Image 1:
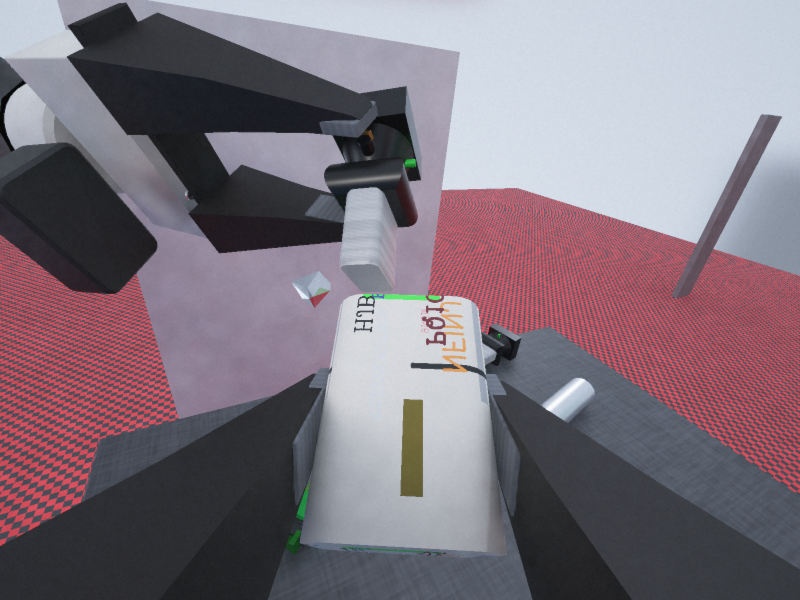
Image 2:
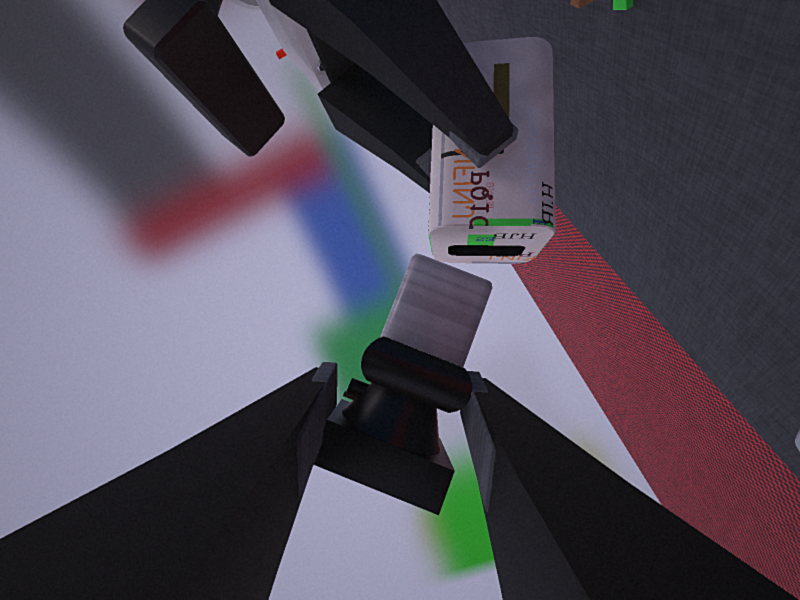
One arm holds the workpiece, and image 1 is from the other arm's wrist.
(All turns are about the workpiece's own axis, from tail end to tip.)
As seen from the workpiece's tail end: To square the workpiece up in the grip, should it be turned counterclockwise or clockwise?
Counterclockwise

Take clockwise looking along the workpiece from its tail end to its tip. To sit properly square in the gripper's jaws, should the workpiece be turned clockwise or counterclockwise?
Counterclockwise

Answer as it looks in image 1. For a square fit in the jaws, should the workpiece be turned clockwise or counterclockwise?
Clockwise
